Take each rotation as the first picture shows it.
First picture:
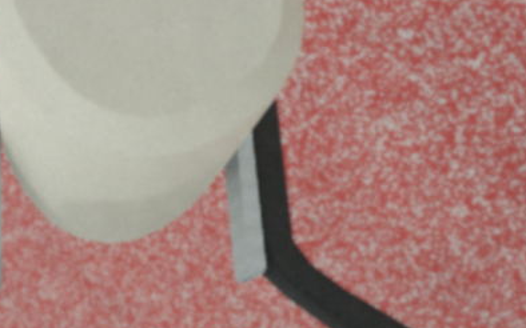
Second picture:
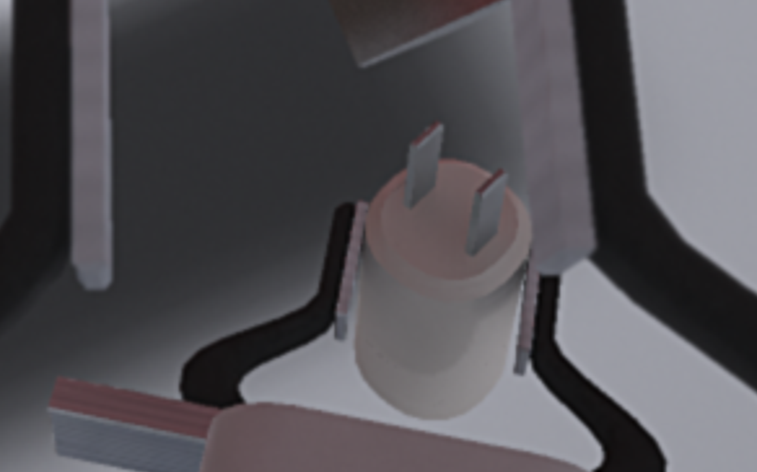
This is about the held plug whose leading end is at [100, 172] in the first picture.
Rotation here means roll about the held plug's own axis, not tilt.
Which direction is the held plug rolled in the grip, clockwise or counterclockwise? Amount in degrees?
counterclockwise, 32 degrees
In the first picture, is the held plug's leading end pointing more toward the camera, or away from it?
away
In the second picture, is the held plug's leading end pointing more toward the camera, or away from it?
toward
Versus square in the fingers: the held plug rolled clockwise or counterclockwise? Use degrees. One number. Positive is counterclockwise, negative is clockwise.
32
